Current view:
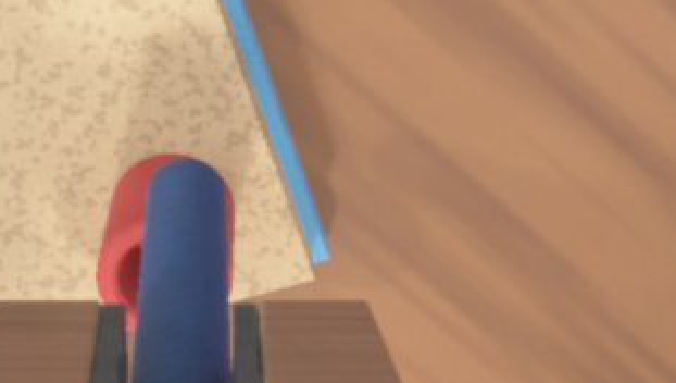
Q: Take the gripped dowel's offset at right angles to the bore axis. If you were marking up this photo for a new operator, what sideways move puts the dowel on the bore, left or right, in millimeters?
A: Left, 1.3 mm
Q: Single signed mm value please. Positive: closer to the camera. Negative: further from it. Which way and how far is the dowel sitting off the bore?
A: 11.0
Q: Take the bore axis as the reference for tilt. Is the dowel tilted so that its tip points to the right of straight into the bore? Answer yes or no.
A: no
